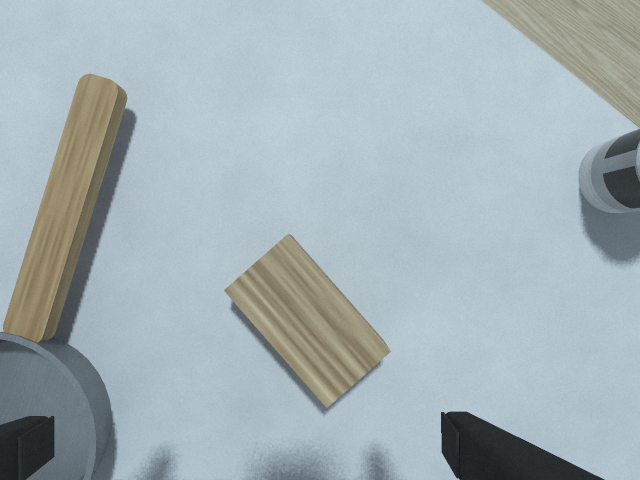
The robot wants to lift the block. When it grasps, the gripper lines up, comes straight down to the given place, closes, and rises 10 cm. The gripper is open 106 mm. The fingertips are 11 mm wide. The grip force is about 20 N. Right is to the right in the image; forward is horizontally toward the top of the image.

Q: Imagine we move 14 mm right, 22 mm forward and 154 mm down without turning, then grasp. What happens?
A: It's held firmly, and lifts cleanly.

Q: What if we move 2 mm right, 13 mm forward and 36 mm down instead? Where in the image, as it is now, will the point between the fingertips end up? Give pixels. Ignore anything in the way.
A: [269, 360]
